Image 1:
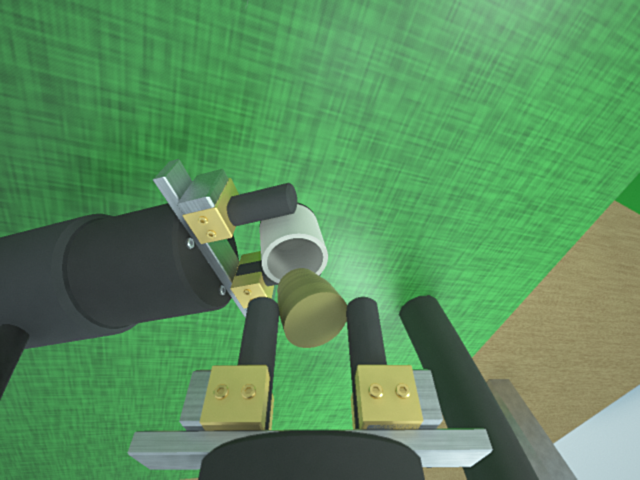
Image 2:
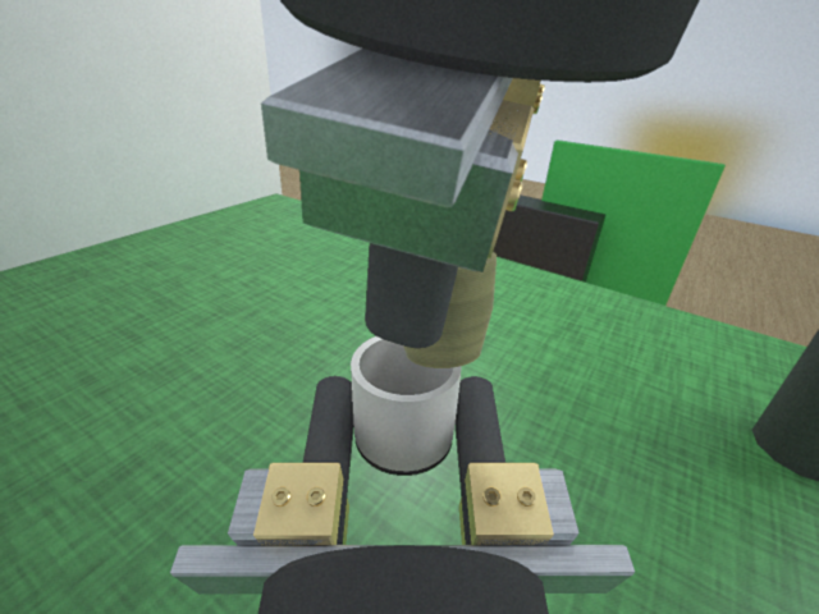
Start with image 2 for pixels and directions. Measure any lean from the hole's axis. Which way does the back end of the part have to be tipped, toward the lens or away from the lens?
Toward the lens
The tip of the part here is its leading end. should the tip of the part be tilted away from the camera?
yes
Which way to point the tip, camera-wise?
Away from the camera.
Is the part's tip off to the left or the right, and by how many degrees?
The right, 5.9°
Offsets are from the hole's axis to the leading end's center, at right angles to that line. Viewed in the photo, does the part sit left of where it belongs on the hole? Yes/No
No
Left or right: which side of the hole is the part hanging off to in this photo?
right
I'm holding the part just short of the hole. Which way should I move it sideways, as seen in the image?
Left.
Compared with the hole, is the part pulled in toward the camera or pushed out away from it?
Pulled in
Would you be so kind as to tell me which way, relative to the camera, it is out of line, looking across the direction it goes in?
Toward the camera
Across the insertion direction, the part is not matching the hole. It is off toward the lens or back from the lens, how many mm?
Toward the lens, 2 mm.
